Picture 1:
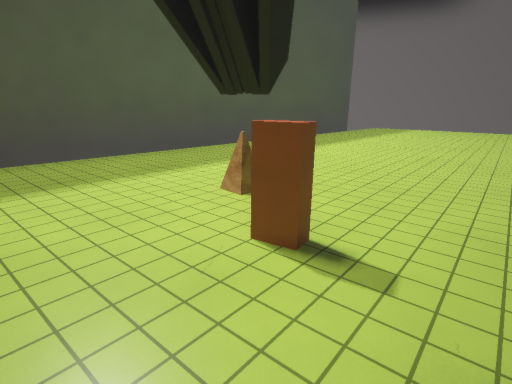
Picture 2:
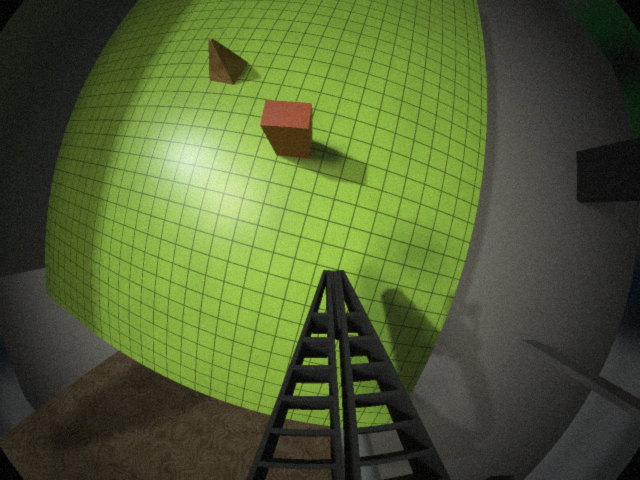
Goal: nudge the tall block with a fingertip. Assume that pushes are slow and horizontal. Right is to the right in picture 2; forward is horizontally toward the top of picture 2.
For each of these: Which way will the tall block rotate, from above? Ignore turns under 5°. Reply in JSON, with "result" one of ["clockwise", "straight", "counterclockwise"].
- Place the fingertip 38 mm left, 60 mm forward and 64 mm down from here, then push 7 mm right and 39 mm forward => {"result": "clockwise"}
